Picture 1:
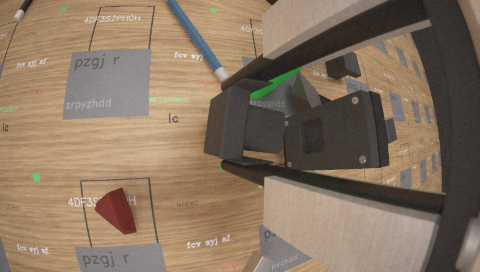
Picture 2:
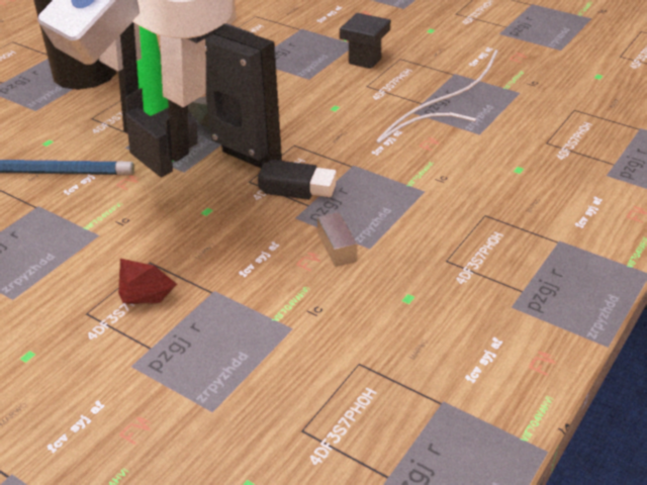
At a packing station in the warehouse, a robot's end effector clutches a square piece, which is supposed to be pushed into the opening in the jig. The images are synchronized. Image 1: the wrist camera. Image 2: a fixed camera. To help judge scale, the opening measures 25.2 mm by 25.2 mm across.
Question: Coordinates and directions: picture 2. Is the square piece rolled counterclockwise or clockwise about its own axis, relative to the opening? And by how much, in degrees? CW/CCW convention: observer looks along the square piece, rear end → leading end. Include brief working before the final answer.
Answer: Across its leading end, its midline runs from (185, 110) to (186, 138)
Matched to the opening, that would run from (183, 109) to (187, 139)
So it's rolled about 8° clockwise
Answer: clockwise, 8°

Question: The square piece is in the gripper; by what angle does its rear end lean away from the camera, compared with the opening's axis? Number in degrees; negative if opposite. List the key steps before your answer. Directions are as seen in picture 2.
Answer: Leading end at (185, 124)
30 mm back along its center line: (150, 142)
If it were straight, that would be at (154, 144)
The difference has a component of 2.4 px away from the camera
At about 0.8 px/mm, that's 2.4 / 0.8 = 3.0 mm
Its rear end leans asin(3.0 / 30) = 6° that way, so its leading end points toward the camera
Answer: 6

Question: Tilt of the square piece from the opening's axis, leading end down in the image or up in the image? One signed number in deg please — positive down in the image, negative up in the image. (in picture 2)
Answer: 5

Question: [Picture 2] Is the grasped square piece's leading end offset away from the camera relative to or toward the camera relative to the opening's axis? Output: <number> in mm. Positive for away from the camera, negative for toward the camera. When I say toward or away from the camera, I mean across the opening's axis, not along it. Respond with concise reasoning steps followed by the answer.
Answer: Picture 2: leading end at (185, 124), opening at (227, 109)
Picture 1: leading end at (272, 133), opening at (311, 136)
Let g be the gap along the axis, d the offset away from picture 2's camera, and s the offset downward in picture 2
s ≈ -7.5 mm
In picture 2 it looks 29.7 mm out along the axis: 0.79 g + 0.61 d = 29.7
In picture 1 it looks -1.5 mm across the axis (down is positive): -0.66 d + 0.76 s = -1.5
Solving: g = 42.5 mm, d = -6.4 mm
Answer: -6.4

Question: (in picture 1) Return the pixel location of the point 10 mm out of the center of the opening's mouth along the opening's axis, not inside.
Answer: (301, 136)

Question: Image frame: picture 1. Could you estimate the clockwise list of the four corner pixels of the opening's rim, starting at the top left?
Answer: (299, 123), (320, 116), (324, 151), (301, 154)

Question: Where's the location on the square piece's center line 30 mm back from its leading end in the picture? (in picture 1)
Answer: (226, 125)

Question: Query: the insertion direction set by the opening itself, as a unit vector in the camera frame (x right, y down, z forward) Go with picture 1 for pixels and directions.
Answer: [0.92, 0.00, 0.40]

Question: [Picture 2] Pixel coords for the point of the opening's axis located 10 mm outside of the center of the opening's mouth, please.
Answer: (218, 115)

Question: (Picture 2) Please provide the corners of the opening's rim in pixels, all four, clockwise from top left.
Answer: (213, 89), (239, 99), (242, 129), (216, 119)

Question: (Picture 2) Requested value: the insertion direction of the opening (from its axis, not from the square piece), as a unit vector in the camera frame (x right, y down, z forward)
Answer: [0.59, -0.53, 0.61]

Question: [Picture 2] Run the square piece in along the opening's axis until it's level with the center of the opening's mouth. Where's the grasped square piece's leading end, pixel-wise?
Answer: (226, 98)

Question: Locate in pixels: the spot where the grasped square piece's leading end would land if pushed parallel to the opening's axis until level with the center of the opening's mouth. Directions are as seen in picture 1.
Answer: (319, 134)
